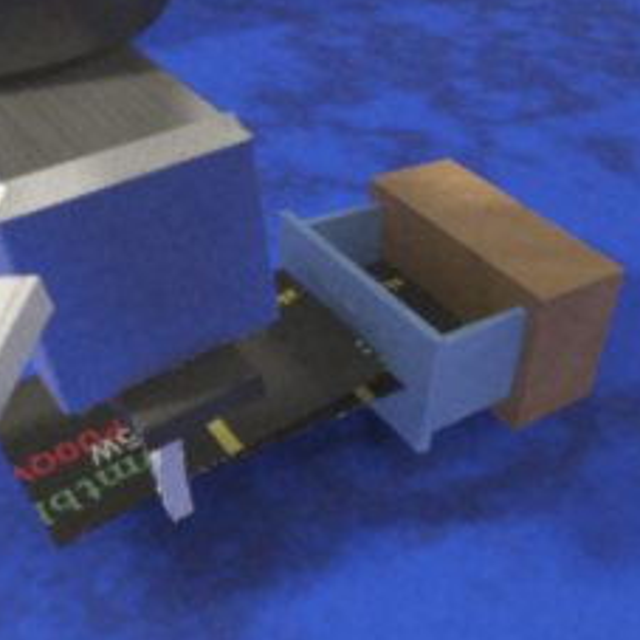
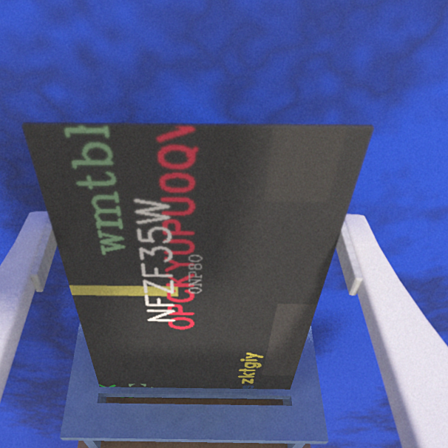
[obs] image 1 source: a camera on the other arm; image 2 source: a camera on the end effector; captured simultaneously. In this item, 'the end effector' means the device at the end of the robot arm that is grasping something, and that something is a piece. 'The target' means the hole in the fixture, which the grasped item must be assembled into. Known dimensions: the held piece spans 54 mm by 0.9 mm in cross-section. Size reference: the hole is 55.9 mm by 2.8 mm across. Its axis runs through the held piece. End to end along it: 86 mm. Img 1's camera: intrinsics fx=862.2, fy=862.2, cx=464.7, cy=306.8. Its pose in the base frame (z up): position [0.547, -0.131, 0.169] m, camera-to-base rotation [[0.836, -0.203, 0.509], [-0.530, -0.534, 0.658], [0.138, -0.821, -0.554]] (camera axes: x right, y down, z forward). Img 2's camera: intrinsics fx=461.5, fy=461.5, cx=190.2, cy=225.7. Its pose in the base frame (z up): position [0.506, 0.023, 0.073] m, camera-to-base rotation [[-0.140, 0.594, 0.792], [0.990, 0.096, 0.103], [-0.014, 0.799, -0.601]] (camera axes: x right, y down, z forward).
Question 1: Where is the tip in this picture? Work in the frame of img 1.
(334, 314)
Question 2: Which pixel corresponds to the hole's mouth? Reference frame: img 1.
(347, 304)
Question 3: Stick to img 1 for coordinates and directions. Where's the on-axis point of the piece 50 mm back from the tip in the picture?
(163, 396)
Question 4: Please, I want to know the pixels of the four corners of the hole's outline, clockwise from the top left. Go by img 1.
(293, 252), (409, 353), (408, 362), (293, 261)
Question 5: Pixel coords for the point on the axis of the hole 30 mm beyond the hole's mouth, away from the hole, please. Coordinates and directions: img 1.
(249, 336)
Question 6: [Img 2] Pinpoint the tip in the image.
(194, 387)
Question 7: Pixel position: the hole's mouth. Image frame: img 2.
(194, 399)
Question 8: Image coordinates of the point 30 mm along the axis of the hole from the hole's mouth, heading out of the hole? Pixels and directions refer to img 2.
(194, 361)
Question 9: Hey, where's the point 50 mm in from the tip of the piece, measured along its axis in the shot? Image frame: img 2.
(195, 274)
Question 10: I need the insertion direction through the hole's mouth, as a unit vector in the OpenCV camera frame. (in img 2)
[0.01, 0.60, 0.80]
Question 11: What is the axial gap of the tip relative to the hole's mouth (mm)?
4.1 mm
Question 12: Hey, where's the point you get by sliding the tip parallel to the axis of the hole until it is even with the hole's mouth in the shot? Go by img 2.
(194, 391)
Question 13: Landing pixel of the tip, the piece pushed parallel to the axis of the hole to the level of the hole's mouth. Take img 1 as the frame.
(347, 310)
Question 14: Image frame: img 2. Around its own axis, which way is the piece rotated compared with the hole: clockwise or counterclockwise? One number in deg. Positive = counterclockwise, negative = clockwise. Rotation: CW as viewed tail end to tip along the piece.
0.0
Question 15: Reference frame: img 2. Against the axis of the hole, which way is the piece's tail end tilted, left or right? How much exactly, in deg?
right, 0.2°
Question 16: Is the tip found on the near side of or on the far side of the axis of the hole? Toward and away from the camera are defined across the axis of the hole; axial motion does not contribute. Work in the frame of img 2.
far side
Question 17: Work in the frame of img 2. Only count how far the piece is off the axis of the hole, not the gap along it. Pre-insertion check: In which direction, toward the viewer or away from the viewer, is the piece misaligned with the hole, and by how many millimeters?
Away from the viewer, 2.3 mm
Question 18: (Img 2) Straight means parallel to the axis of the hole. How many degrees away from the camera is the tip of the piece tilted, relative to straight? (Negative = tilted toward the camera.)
-8.5°
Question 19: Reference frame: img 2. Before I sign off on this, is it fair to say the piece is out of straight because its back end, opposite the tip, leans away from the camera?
Yes
